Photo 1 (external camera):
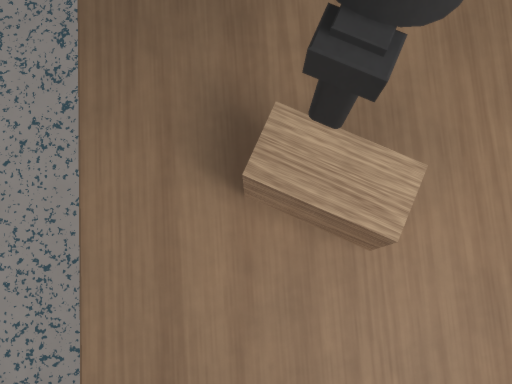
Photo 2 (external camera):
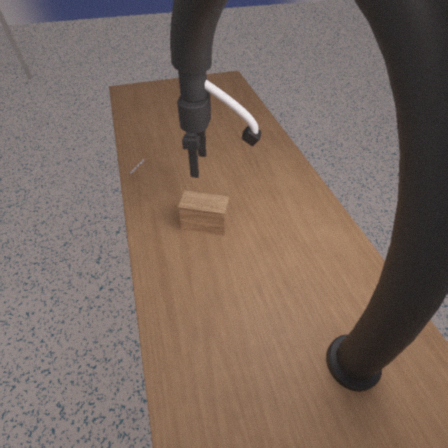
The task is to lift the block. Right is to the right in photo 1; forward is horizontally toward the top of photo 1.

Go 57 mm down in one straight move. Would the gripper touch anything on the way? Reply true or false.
false
